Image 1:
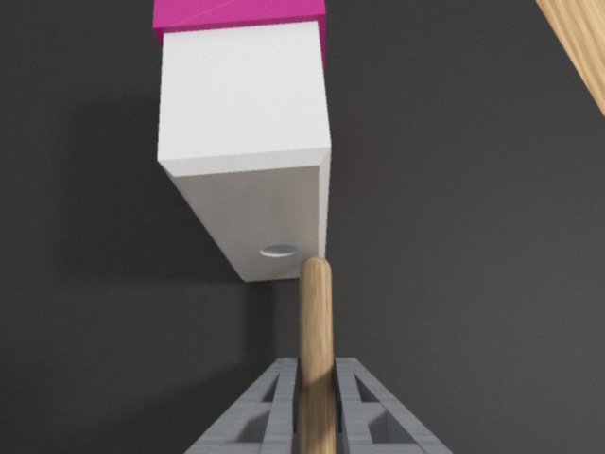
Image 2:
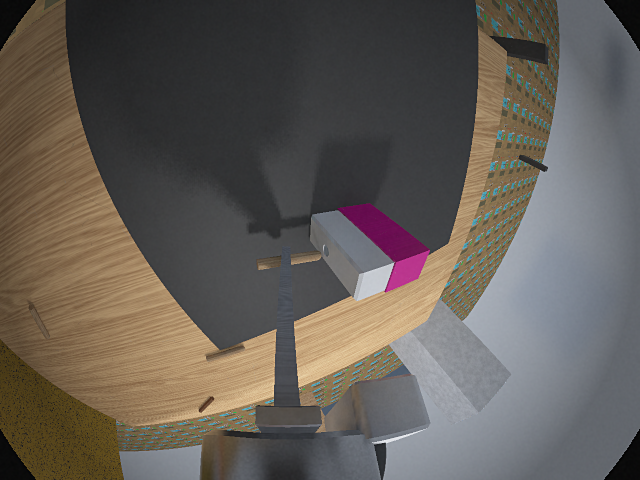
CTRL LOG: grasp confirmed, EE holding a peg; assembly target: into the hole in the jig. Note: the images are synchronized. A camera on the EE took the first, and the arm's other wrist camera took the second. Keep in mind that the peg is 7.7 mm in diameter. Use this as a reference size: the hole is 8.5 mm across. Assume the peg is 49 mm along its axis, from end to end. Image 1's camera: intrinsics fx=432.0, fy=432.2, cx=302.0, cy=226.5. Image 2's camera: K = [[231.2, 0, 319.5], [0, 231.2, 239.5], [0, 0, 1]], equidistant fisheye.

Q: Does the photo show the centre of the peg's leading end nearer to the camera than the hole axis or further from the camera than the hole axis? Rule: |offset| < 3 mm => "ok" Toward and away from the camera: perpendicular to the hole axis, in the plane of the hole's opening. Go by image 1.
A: Further
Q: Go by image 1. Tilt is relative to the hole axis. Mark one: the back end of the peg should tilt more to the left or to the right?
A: right
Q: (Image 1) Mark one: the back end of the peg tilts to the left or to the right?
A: left
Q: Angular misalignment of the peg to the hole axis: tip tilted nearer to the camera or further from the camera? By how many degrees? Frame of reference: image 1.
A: Nearer, 2 degrees
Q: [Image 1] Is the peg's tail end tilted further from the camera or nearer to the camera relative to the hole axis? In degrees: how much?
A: Further, 2 degrees
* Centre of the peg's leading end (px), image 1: [315, 256]
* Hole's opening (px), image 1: [280, 250]
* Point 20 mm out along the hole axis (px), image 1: [284, 337]
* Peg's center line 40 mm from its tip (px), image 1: [317, 431]
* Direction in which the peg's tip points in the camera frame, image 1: [0.00, -0.95, 0.31]
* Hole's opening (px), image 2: [325, 250]
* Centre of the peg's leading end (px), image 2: [320, 254]
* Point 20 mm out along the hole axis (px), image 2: [300, 257]
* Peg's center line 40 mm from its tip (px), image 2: [270, 262]
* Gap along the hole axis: 0 mm
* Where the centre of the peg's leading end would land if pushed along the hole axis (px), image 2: [321, 254]
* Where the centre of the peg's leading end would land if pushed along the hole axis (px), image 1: [315, 255]
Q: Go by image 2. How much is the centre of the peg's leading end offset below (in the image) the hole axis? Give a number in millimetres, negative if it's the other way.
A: 2
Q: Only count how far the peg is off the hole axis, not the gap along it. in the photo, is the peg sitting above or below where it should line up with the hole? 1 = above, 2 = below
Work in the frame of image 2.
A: 2
